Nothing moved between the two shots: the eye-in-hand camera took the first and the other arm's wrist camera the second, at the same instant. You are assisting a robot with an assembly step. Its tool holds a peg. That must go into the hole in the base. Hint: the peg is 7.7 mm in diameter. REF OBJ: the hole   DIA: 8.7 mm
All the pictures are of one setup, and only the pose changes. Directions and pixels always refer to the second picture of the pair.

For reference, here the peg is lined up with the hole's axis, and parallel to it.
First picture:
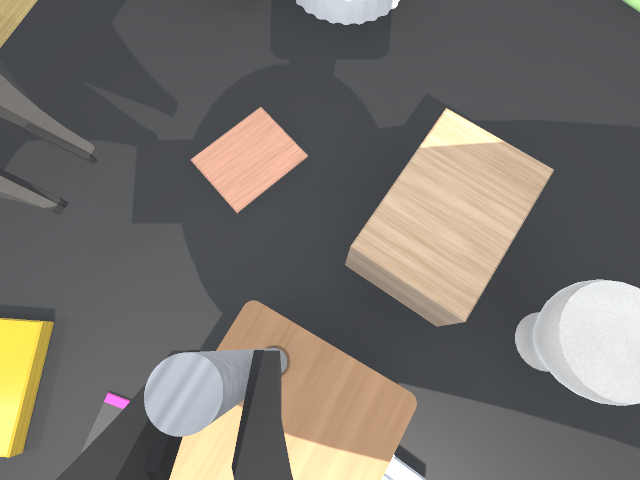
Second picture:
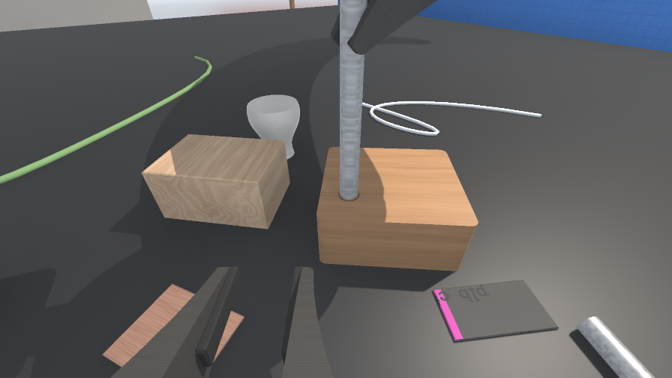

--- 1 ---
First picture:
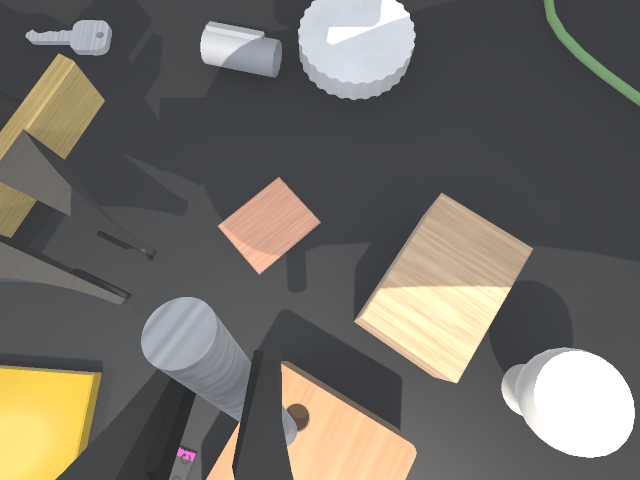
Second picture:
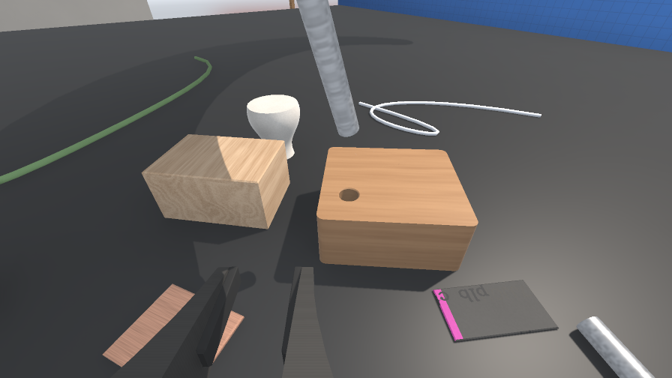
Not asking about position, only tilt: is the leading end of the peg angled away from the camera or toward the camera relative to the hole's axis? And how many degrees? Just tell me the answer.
Away, 11°

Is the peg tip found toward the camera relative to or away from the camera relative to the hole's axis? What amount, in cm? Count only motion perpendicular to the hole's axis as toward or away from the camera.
Toward, 0.25 cm
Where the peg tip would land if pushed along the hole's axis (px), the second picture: (347, 197)
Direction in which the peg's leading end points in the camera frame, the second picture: [0.26, 0.64, 0.72]

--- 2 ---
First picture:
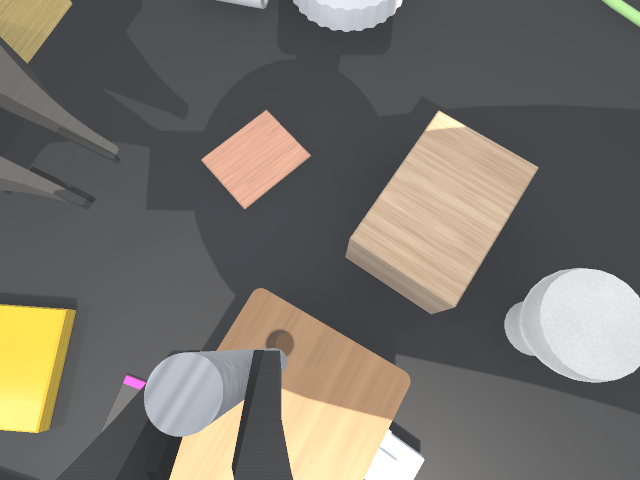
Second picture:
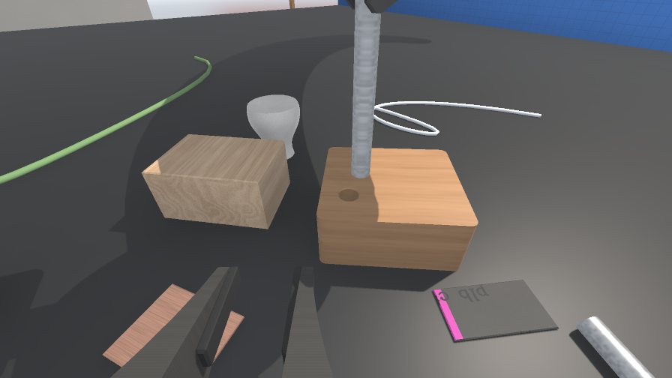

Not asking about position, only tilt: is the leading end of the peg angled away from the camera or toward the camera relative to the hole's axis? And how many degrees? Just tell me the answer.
Toward, 1°

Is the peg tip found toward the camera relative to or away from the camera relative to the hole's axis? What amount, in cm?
Away, 0.22 cm
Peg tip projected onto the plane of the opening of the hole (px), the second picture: (359, 191)
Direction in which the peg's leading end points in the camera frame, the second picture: [0.02, 0.80, 0.60]
